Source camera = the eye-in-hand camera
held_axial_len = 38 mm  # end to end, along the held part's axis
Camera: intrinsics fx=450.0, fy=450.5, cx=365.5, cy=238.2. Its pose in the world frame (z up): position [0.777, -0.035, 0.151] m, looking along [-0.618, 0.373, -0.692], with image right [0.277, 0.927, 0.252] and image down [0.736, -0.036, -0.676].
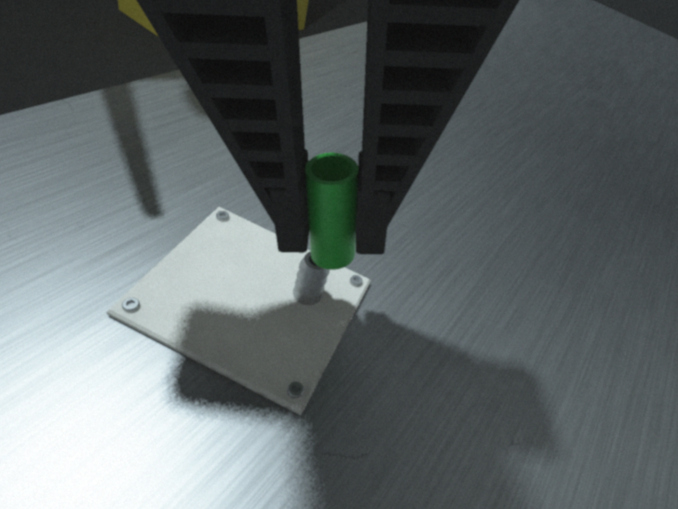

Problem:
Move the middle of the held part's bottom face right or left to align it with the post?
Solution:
Left
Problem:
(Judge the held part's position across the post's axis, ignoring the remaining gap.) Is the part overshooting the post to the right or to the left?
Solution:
right
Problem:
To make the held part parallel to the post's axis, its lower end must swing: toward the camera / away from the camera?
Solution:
Toward
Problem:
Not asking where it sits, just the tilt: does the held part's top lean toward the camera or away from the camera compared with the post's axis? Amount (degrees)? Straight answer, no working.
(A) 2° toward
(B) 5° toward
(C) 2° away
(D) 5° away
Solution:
A
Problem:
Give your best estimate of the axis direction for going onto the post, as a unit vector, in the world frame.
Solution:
[0.00, 0.00, -1.00]
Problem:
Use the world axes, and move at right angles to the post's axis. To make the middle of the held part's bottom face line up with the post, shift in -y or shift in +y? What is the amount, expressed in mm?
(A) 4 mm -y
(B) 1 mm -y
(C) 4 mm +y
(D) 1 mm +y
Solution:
A
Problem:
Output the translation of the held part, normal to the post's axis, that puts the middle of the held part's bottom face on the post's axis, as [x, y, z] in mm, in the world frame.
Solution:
[-4.0, -3.7, 0.0]
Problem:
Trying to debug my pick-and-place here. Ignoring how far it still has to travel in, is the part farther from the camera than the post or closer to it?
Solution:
Closer
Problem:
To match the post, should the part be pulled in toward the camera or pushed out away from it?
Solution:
Pushed out
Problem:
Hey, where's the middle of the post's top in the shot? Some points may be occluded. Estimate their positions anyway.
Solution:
[316, 259]
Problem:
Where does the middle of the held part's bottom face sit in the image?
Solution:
[333, 253]
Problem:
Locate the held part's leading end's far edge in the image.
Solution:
[337, 237]
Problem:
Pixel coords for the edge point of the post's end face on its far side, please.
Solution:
[319, 251]
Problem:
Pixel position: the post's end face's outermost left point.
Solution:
[304, 256]
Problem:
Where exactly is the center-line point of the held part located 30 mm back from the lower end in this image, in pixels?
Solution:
[332, 188]
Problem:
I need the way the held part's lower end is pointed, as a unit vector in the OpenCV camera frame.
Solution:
[-0.04, 0.69, 0.72]
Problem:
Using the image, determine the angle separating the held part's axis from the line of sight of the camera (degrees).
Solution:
42°
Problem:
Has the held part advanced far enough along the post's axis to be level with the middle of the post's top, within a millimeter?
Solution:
No
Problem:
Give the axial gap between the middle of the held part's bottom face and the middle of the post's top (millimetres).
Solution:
8 mm
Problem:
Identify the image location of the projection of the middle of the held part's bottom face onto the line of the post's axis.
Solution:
[320, 245]
